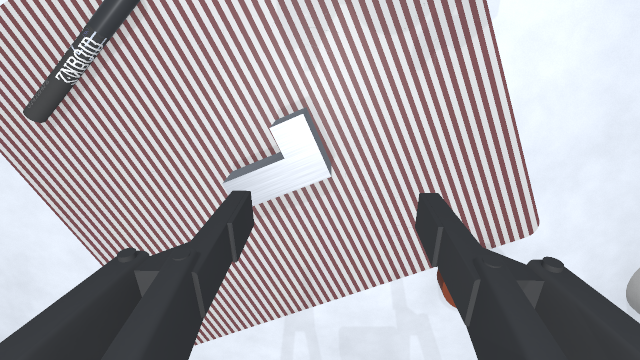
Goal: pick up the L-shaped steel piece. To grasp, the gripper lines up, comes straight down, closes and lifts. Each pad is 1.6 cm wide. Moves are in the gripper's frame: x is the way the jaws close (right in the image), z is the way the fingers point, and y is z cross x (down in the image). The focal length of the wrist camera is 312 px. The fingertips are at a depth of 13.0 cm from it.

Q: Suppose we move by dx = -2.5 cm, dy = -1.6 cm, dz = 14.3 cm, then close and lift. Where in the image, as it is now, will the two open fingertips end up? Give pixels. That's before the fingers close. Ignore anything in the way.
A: (262, 107) and (345, 107)

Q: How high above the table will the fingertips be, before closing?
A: 0.4 cm

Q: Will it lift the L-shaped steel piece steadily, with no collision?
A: No.

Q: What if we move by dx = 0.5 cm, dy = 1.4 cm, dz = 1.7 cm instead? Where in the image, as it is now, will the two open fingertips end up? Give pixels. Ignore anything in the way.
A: (274, 216) and (415, 218)

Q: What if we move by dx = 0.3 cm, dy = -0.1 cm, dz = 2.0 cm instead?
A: (268, 187) and (413, 188)

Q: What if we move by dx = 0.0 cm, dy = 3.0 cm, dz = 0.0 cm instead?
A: (258, 265) and (409, 269)

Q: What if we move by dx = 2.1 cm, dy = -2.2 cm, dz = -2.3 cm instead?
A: (293, 181) and (511, 184)
